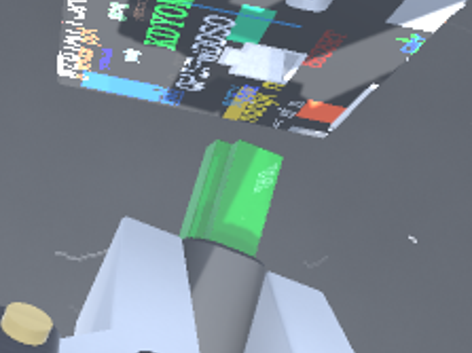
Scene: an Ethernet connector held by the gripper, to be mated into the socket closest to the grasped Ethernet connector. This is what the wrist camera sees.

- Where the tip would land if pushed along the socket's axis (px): (260, 72)
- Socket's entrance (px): (266, 64)
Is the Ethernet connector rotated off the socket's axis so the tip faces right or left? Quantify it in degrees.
Right, 7°
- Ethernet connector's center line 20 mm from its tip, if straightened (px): (226, 296)
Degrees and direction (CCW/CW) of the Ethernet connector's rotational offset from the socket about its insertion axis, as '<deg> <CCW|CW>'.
8 CW
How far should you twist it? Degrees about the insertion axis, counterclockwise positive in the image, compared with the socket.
+8
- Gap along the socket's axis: 12.7 mm
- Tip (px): (247, 155)
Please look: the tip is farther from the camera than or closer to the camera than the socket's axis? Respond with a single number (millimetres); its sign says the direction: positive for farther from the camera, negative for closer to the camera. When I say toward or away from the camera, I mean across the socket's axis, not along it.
4.1
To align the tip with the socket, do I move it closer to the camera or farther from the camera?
Closer
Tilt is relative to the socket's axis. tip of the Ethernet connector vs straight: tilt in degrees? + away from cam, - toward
+3°
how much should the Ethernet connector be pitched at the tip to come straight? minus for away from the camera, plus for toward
+3°
